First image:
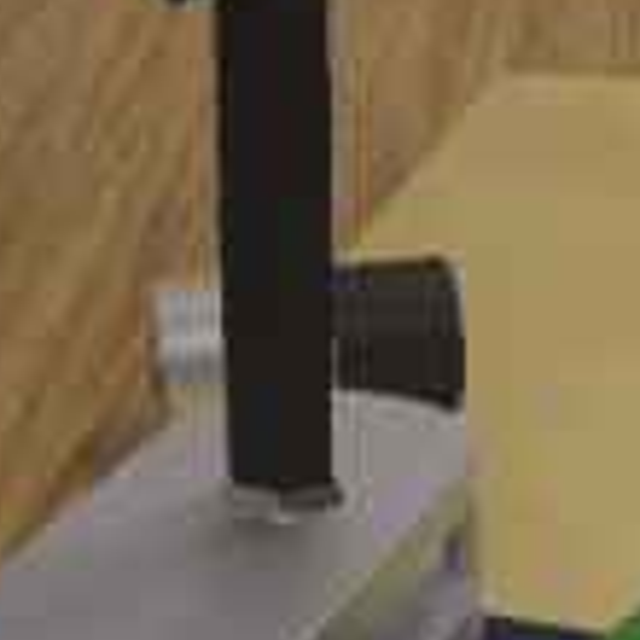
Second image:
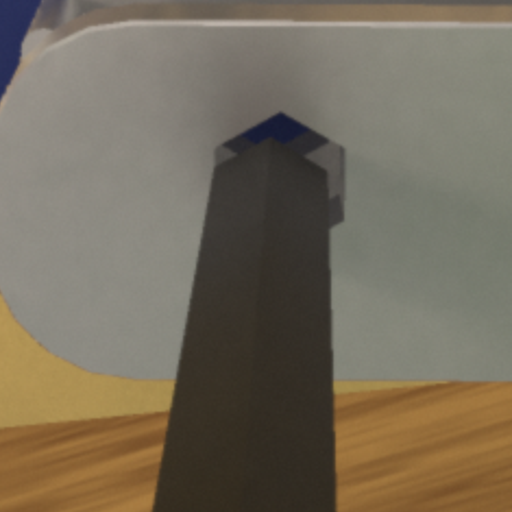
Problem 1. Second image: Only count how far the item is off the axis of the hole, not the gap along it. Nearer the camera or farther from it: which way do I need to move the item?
Nearer the camera.
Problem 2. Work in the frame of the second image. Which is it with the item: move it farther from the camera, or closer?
Move it closer to the camera, 0.7 mm.
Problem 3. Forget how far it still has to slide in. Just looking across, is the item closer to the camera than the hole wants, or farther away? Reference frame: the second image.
farther away
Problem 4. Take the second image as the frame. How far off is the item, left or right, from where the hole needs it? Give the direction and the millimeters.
1.2 mm left
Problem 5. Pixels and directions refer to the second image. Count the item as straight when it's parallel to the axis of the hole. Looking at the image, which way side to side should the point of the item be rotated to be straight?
Left
